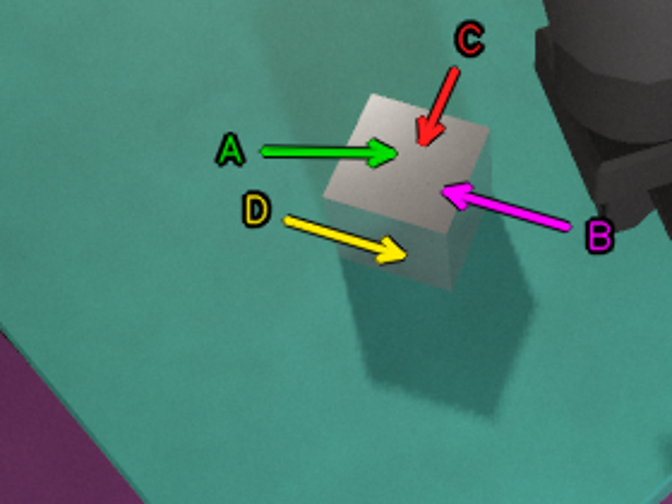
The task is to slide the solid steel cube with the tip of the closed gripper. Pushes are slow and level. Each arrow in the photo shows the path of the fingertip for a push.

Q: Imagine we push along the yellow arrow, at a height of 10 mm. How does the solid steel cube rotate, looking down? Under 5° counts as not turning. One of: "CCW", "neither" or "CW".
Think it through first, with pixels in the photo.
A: The push goes from (287, 220) to (401, 255).
In the photo, it goes mostly right.
The center of mass is at (412, 194). Projected to the push's height, it's at (415, 213).
The push's line passes below the center of mass.
Pushing right, below the center of mass, turns it counterclockwise.
Answer: CCW
